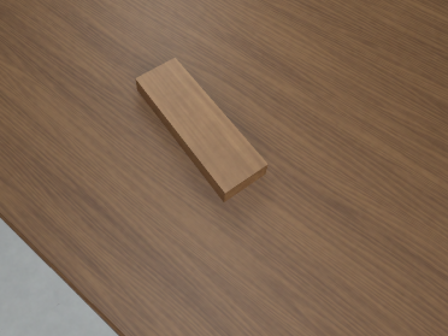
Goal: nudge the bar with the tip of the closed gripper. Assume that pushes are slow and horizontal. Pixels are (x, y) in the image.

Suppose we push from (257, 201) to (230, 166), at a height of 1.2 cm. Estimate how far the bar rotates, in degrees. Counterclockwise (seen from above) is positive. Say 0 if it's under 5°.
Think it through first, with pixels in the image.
In the image, it goes mostly up.
The center of mass is at (197, 124).
The push's line passes through the center of mass.
Pushing up, through the center of mass, slides it with almost no turn.
Answer: 0
